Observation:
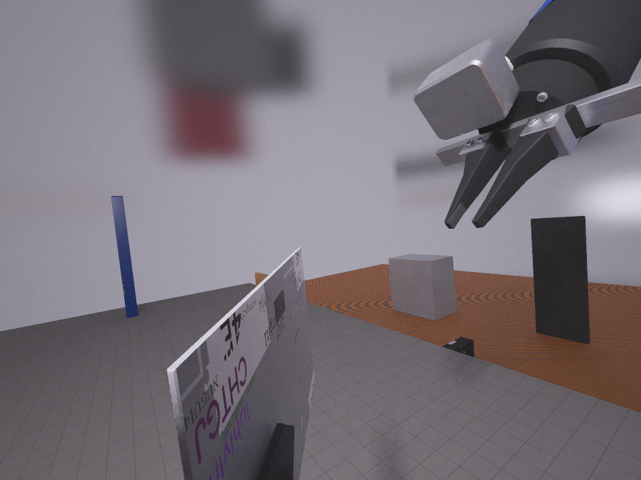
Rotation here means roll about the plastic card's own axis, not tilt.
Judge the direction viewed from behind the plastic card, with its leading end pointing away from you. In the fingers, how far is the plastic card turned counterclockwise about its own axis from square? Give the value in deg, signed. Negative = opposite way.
8
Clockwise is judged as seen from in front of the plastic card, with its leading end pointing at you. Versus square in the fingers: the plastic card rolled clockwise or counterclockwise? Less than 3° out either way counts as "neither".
Clockwise
